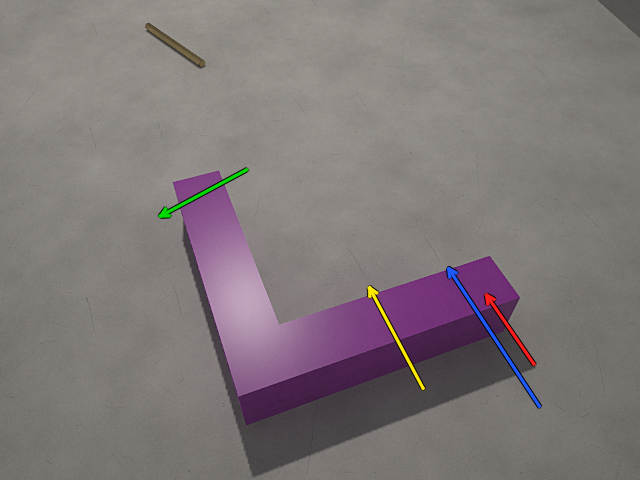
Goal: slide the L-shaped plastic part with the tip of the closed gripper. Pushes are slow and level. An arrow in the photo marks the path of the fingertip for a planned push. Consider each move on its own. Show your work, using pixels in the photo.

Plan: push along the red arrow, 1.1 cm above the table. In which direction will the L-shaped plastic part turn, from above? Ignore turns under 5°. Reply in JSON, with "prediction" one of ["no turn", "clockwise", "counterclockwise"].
Center of mass: [303, 303]
Path: [534, 364] to [486, 295]
Looking along the push, its line passes 9.7 cm right of the center of mass.
Pushing on the right turns it counterclockwise.
Answer: {"prediction": "counterclockwise"}

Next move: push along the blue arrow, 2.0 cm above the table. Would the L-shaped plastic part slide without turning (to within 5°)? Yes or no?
Center of mass: [303, 303]
Path: [539, 406] to [448, 268]
Looking along the push, its line passes 8.2 cm right of the center of mass.
Pushing on the right turns it counterclockwise.
Answer: No
